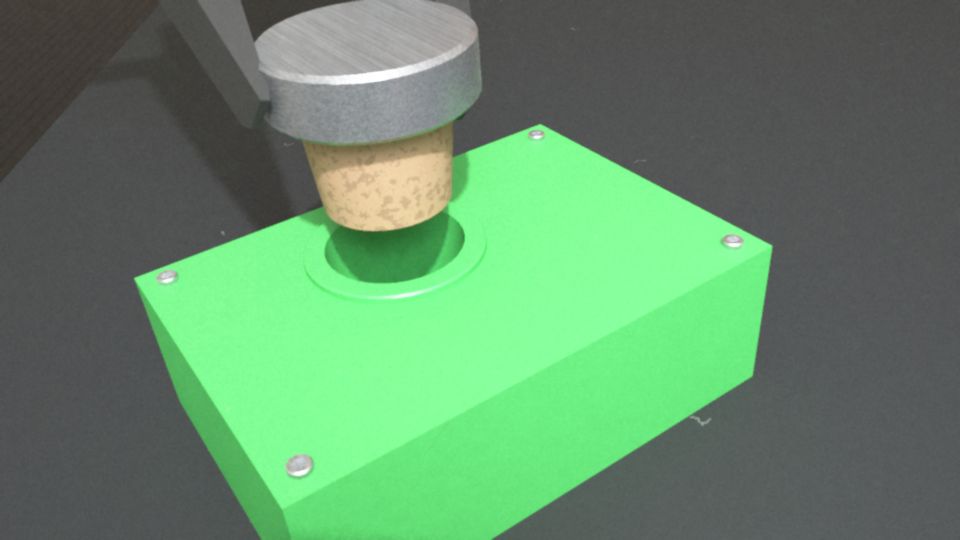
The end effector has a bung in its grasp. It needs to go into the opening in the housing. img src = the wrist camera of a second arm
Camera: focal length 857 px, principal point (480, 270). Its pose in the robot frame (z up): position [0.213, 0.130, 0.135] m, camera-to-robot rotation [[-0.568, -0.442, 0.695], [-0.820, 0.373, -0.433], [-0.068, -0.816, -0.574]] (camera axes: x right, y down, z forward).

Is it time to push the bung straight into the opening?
Yes. It's lined up and straight, so guide it straight in.
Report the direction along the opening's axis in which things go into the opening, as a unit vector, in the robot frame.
[0.00, 0.00, -1.00]
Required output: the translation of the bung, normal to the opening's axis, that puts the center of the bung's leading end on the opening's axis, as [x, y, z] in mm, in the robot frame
[0.1, 0.0, 0.0]
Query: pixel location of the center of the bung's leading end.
(388, 196)
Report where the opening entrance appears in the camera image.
(394, 242)
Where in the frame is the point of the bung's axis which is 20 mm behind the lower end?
(374, 104)
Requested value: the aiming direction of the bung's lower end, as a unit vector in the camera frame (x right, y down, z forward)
[0.07, 0.82, 0.57]
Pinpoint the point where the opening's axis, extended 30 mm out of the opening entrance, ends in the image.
(375, 110)
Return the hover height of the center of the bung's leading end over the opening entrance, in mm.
11.1 mm
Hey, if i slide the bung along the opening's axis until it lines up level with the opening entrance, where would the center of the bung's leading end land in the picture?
(395, 242)
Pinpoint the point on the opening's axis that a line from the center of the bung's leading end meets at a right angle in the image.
(387, 196)
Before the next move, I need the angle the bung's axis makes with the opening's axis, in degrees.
0 deg
